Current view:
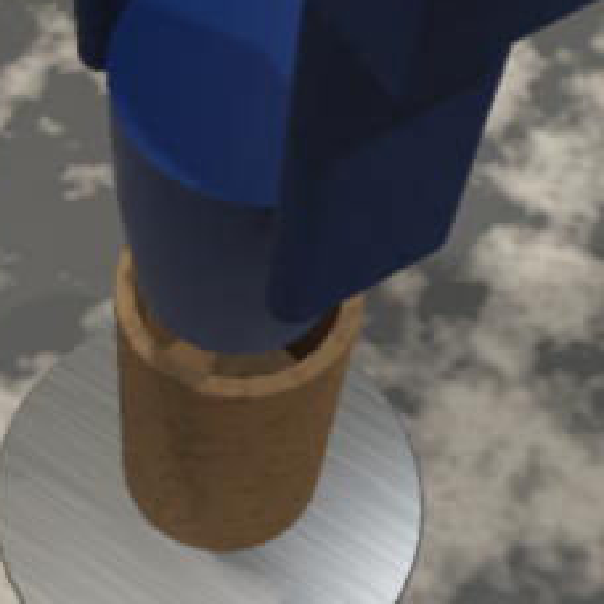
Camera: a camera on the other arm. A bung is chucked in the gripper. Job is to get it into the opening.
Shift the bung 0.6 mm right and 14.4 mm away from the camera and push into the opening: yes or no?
No. Tilt the bung's top 3° away from the camera, pivoting on its leading end. Then make that move, and guide it straight in.
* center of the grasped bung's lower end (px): [235, 265]
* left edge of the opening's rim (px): [133, 276]
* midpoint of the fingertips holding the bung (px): [254, 145]
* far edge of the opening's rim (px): [246, 198]
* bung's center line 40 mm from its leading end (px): [262, 92]
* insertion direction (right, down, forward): [0.06, 0.43, 0.90]
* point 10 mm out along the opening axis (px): [241, 252]
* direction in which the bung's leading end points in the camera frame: [0.04, 0.38, 0.92]
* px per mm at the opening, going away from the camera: 5.3
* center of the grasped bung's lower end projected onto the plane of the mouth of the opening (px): [226, 364]
